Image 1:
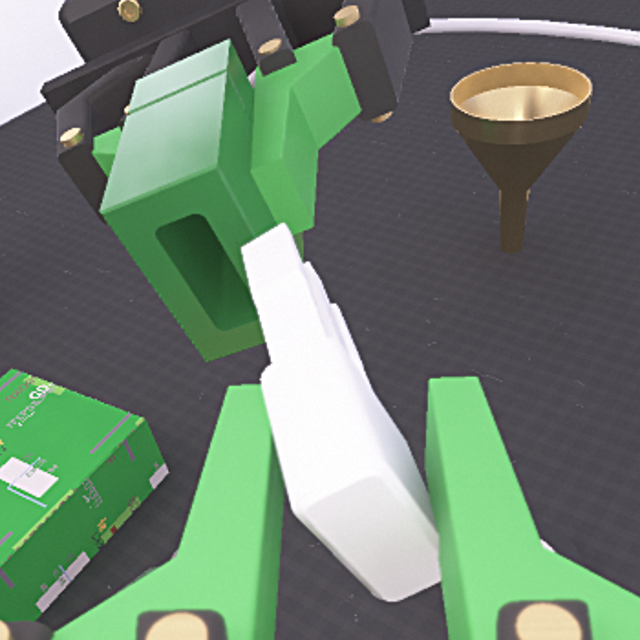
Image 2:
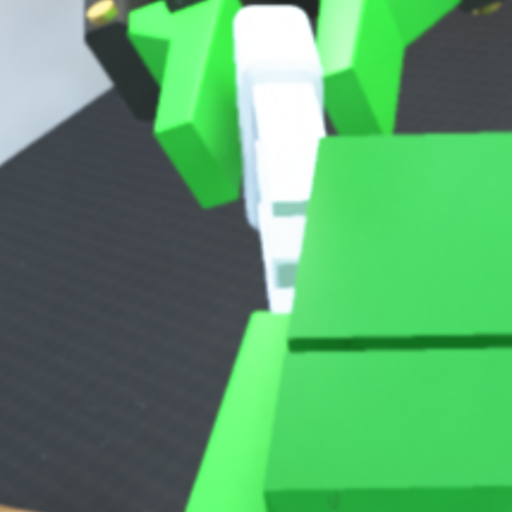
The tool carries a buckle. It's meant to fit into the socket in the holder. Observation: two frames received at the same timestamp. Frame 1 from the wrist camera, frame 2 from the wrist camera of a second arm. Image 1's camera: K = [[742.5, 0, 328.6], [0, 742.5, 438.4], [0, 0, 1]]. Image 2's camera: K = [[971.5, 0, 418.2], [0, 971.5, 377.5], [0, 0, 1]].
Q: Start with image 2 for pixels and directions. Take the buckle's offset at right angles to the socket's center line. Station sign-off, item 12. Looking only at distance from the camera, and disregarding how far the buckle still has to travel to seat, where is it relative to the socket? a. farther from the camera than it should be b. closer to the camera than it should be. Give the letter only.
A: a
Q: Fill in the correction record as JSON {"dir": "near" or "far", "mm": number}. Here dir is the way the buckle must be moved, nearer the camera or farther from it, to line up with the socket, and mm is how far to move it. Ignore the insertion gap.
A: {"dir": "near", "mm": 4.0}
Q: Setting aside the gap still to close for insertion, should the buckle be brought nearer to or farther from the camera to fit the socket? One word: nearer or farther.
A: nearer
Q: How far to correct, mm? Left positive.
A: -12.2 mm
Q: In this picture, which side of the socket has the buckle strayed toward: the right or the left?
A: It has strayed toward the left.
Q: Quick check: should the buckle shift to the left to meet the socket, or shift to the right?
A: It should shift to the right.
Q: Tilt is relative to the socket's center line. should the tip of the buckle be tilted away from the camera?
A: yes
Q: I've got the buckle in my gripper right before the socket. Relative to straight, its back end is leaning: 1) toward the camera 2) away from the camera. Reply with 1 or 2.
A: 2
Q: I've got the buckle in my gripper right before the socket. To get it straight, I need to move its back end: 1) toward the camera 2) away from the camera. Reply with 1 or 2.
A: 1
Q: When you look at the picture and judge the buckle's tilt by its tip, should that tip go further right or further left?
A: The tip should go further left.
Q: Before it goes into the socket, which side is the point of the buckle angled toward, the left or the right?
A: It's angled toward the right.
